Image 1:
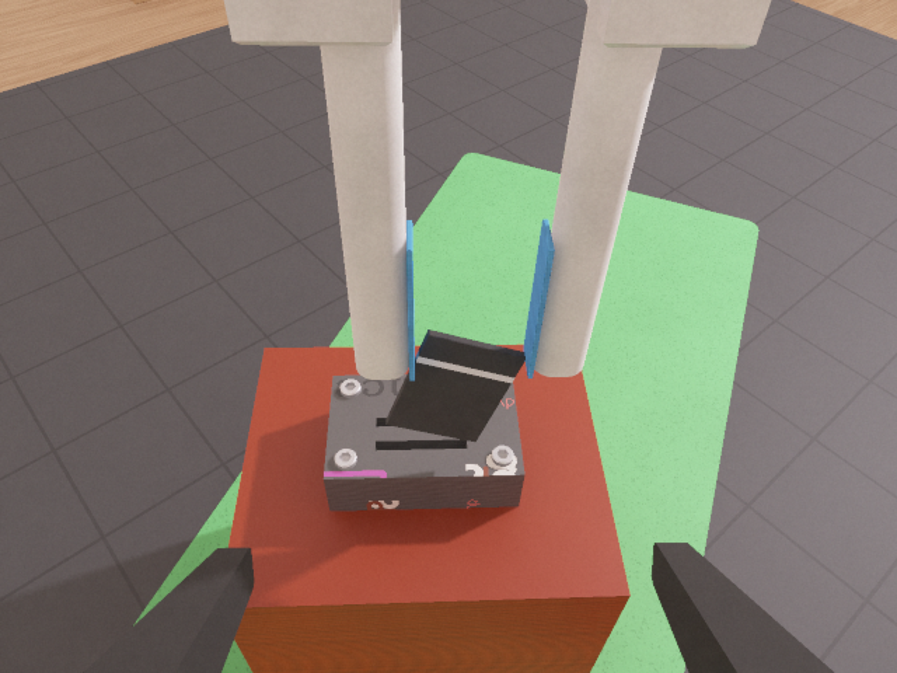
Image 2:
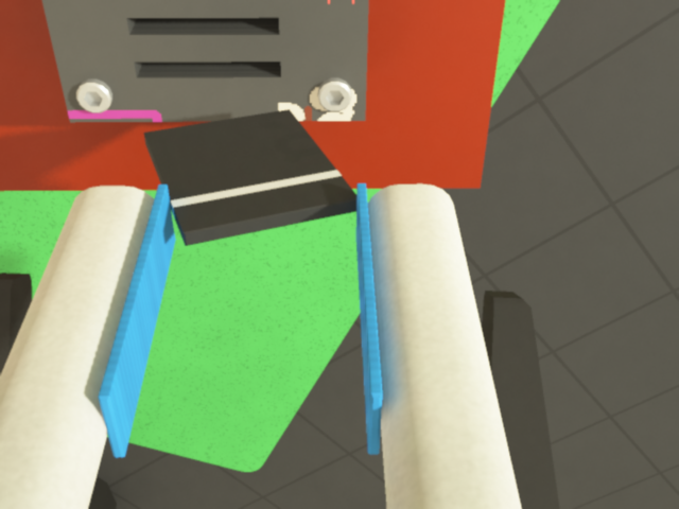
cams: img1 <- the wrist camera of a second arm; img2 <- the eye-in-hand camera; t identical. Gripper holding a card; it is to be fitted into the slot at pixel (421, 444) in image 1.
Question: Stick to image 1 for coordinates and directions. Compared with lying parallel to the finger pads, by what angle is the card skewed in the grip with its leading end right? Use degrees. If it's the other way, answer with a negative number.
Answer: -19

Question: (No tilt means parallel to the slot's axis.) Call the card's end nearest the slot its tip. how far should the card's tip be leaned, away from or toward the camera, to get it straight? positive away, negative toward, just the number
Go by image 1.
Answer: +6°

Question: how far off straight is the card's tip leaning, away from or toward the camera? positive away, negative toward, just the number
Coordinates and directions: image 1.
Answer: -6°

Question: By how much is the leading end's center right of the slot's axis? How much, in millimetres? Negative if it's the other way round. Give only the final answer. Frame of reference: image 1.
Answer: 3

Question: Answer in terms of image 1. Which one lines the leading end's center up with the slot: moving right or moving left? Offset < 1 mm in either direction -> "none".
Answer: Left

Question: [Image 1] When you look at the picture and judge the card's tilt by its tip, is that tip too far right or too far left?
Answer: The tip is too far left.

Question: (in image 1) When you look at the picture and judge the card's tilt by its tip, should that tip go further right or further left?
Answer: The tip should go further right.

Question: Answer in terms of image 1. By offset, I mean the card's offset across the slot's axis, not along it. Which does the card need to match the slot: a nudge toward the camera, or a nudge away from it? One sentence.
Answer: It needs a nudge away from the camera.

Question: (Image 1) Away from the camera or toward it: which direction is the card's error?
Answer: Toward the camera.
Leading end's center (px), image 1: (431, 431)
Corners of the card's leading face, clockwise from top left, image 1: (386, 419), (474, 436), (475, 442), (386, 425)
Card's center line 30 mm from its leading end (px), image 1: (475, 349)
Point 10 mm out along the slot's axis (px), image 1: (421, 423)
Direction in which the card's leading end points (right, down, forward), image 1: [-0.35, 0.70, 0.62]
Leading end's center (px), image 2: (218, 126)
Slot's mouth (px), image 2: (208, 69)
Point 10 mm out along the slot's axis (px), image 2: (201, 97)
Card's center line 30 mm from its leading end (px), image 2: (270, 214)
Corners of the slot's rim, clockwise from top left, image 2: (133, 62), (280, 61), (281, 77), (136, 78)
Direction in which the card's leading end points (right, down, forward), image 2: [-0.35, -0.52, 0.78]
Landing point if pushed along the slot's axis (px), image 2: (225, 90)
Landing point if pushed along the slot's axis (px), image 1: (431, 457)

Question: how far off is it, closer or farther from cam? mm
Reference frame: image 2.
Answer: farther, 3 mm

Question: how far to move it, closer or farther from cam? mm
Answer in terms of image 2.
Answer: closer, 3 mm
